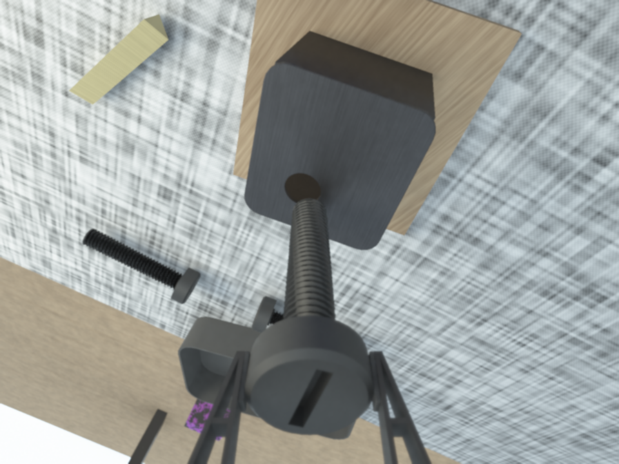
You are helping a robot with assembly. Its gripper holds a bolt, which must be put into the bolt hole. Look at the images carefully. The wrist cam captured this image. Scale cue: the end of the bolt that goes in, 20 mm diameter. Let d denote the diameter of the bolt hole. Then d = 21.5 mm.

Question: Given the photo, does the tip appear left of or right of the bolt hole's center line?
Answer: right
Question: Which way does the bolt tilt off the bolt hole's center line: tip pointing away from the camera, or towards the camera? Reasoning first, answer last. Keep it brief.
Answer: Tip at (309, 213)
50 mm back along its center line: (309, 263)
If it were straight, that would be at (284, 274)
The difference has a component of 17.1 px towards the camera
At about 1.5 px/mm, that's 17.1 / 1.5 = 11.4 mm
Its rear end leans asin(11.4 / 50) = 13° that way, so its tip points away from the camera
So: away
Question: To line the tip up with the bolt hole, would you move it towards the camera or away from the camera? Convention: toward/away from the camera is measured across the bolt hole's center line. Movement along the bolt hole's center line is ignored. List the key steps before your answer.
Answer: Tip at (309, 213), bolt hole at (302, 189)
Gap along the axis ≈ 8.7 mm
Pushed straight in, it lands at (312, 204)
Its miss has a component of 9.7 px away from the camera
Scale that way ≈ 1.4 px/mm
Offset = 9.7 / 1.4 = 6.9 mm
So: towards
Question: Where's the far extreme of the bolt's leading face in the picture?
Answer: (304, 226)
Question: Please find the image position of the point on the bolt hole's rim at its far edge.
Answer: (296, 203)
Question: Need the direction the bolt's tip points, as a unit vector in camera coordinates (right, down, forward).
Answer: [0.00, -0.50, 0.87]
